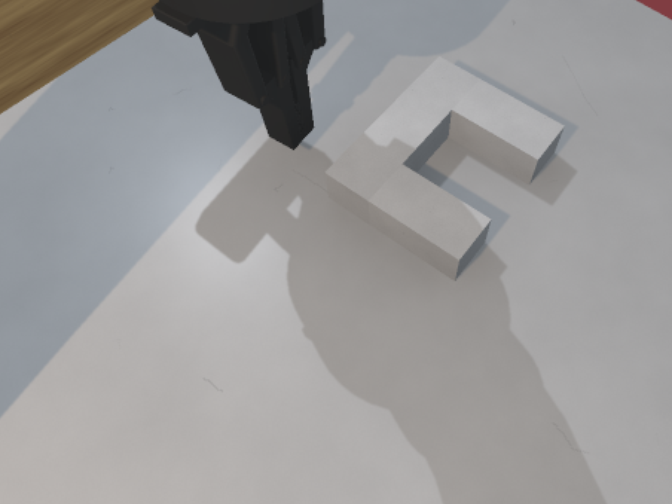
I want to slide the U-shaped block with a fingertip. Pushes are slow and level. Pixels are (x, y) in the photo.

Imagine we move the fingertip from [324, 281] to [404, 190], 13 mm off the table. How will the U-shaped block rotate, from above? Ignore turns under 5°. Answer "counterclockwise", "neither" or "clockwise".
neither
